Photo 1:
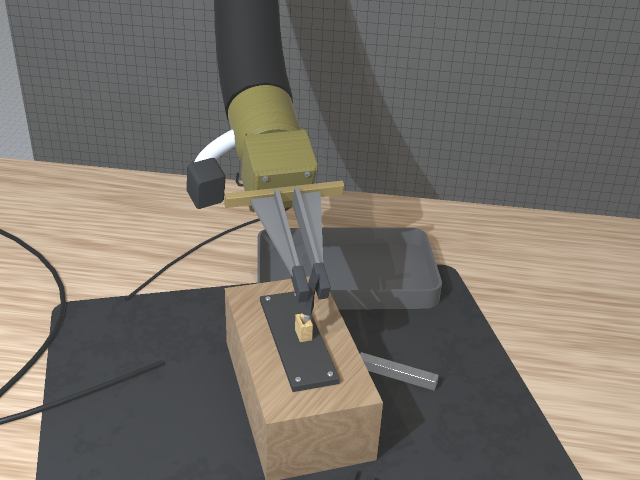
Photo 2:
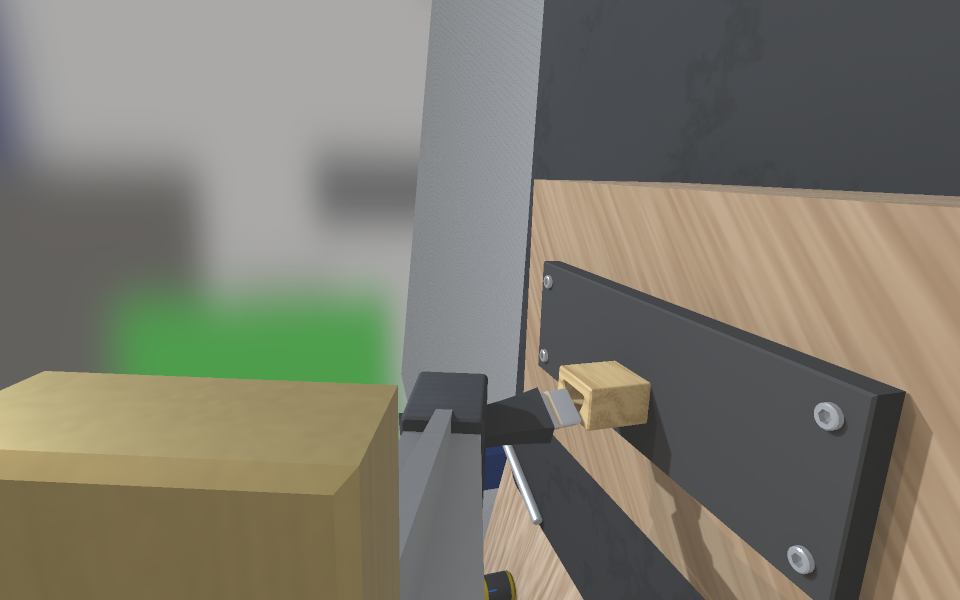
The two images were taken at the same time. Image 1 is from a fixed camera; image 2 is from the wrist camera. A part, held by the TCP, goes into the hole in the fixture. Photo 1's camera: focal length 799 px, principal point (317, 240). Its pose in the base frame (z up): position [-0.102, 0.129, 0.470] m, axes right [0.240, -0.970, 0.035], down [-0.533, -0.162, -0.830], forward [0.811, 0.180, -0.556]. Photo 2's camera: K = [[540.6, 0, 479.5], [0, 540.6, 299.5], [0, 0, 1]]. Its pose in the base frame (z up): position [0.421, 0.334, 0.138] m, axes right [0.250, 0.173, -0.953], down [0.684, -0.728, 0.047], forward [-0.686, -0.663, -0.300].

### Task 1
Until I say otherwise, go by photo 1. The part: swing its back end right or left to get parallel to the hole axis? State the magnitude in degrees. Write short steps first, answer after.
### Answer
Tip at (306, 317)
30 mm back along its center line: (312, 287)
If it were straight, that would be at (307, 286)
The difference has a component of 4.5 px right
At about 1.35 px/mm, that's 4.5 / 1.35 = 3.3 mm
Its back end leans asin(3.3 / 30) = 6° that way, so its tip points left
Answer: 6° left

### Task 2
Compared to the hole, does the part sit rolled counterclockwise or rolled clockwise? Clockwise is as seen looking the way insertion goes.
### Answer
clockwise

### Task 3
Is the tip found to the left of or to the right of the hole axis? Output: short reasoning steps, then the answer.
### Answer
Tip at (306, 317), hole at (304, 319)
Gap along the axis ≈ 0.4 mm
Pushed straight in, it lands at (306, 318)
Its miss has a component of 2.7 px right
Scale that way ≈ 1.31 px/mm
Offset = 2.7 / 1.31 = 2.1 mm
Answer: right

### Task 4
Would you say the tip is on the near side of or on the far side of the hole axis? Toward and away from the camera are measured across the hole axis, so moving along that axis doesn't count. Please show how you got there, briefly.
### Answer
Photo 1: tip at (306, 317), hole at (304, 319)
Photo 2: tip at (572, 409), hole at (572, 396)
Let g be the gap along the axis, d the offset away from photo 1's camera, and s the offset to the right in photo 1
s ≈ 2.0 mm
In photo 1 it looks 1.4 mm out along the axis: 0.77 g + 0.64 d = 1.4
In photo 2 it looks 0.4 mm out along the axis: 0.9 g - 0.33 d + 0.3 s = 0.4
Solving: g = 0.4 mm, d = 1.7 mm
Answer: far side
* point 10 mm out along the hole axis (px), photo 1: (304, 309)
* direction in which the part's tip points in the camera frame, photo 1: [-0.15, 0.81, 0.56]
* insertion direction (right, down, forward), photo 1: [-0.04, 0.83, 0.56]
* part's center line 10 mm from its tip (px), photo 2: (531, 417)
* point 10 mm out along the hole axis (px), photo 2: (532, 401)
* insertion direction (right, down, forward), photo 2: [0.95, -0.05, 0.30]
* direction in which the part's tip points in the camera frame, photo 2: [0.96, -0.14, 0.23]
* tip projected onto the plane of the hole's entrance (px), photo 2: (574, 408)
